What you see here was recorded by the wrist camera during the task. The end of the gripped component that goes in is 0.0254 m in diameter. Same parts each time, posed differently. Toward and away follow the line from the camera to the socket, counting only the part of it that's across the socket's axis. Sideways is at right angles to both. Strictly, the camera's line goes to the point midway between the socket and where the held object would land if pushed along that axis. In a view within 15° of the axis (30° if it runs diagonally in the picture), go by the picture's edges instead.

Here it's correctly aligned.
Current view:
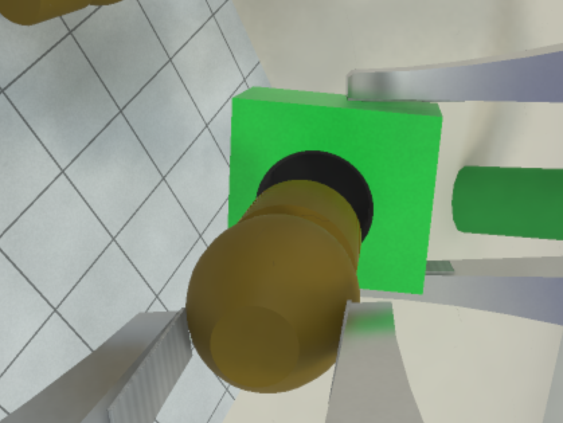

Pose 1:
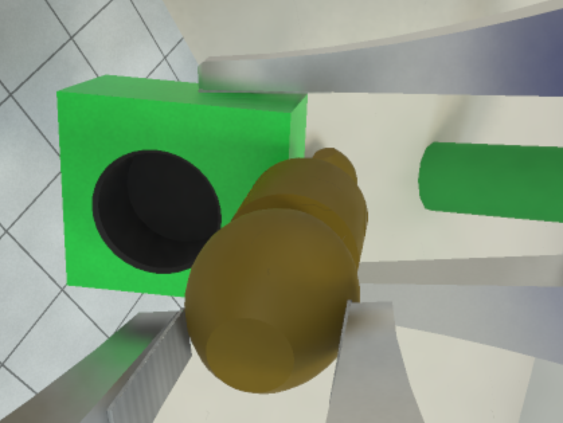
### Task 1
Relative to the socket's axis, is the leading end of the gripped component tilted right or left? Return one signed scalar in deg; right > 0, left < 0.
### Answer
+2
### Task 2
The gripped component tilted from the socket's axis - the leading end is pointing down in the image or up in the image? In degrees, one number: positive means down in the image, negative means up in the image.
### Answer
-5
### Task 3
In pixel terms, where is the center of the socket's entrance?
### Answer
(156, 213)
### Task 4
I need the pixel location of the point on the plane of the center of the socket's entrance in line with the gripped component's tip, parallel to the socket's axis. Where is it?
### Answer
(310, 206)

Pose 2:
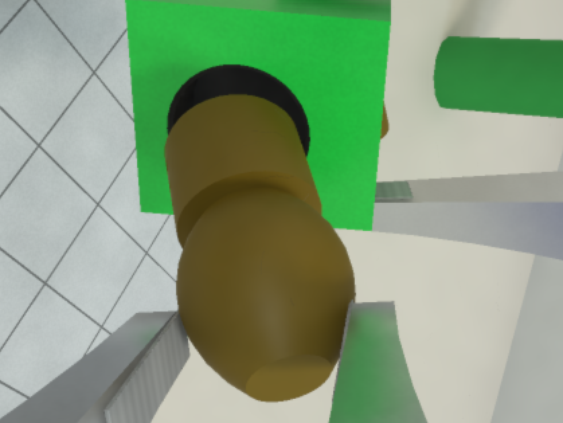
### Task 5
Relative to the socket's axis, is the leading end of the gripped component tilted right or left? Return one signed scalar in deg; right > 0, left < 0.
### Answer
-27
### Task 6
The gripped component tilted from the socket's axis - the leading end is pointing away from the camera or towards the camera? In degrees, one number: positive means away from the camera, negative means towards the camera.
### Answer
-10
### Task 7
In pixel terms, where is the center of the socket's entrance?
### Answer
(238, 134)
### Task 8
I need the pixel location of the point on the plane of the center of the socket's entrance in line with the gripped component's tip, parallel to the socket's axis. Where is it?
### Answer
(238, 132)

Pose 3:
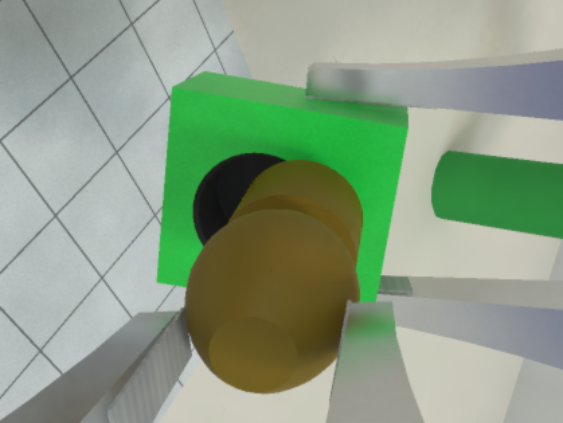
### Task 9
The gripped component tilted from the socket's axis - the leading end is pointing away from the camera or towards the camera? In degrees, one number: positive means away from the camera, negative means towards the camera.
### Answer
-4
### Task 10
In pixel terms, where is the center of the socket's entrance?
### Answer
(258, 217)
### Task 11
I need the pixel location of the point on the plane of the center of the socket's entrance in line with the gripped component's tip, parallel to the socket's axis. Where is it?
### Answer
(305, 209)

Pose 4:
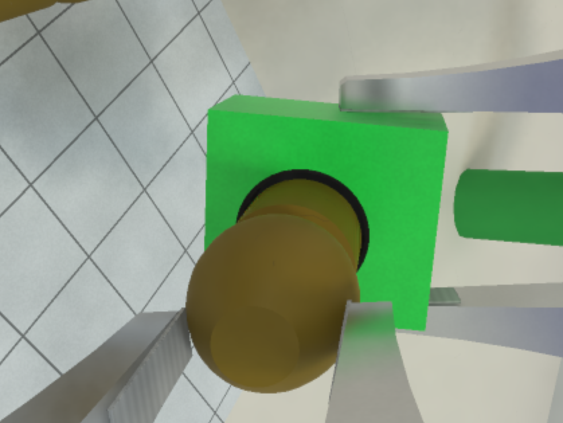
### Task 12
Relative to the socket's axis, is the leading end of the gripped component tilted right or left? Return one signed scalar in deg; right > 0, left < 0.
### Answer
0
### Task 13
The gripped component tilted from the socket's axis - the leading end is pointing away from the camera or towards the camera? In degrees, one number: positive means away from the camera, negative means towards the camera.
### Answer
0
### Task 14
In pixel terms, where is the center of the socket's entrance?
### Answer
(302, 234)
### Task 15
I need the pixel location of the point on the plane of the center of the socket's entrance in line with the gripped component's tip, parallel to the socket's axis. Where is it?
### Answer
(302, 235)
